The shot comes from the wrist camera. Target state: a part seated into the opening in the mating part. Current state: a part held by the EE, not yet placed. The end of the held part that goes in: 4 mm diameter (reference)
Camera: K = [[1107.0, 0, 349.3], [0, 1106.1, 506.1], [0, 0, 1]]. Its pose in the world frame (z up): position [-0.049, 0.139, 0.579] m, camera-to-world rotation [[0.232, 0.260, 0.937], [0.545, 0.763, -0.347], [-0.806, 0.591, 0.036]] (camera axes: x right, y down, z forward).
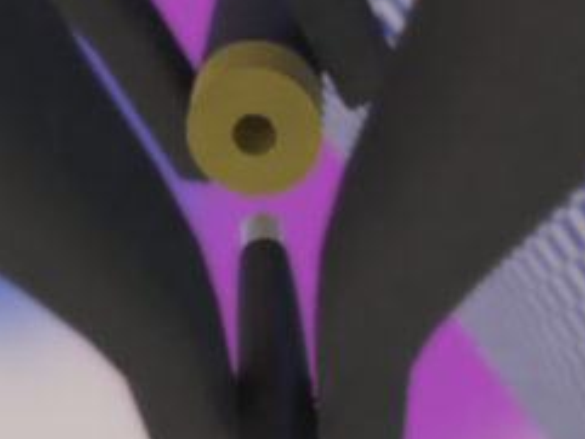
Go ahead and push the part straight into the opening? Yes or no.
No. Tilt the part's rear end 5.9° to the left, pivoting on its tip. Shift the part 1.6 mm to the left and 4.2 mm nearer to the camera. Then guide it straight in.

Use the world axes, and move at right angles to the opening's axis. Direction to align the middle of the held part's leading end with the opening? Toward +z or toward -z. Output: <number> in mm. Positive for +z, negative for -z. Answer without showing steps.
-1.2

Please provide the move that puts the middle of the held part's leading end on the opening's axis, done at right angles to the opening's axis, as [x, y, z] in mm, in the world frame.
[-3.9, -1.9, -1.2]

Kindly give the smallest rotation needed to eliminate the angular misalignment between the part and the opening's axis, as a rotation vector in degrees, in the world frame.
[4, 0, 5]

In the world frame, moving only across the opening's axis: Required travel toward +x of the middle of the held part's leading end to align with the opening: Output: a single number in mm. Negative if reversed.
-3.9

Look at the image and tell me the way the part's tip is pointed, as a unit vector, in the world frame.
[0.42, -0.85, -0.32]

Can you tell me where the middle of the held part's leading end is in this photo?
(261, 226)

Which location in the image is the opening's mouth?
(254, 135)

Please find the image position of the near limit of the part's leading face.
(263, 211)

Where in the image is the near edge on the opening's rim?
(257, 114)

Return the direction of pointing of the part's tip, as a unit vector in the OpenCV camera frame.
[-0.10, -0.73, 0.68]

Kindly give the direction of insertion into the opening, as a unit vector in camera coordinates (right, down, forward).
[-0.01, -0.70, 0.72]

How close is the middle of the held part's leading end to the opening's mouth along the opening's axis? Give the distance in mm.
10.3 mm

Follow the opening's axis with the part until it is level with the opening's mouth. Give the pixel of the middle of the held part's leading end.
(266, 175)

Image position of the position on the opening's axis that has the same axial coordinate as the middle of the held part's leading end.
(248, 185)

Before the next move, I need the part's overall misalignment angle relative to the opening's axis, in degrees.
6.2
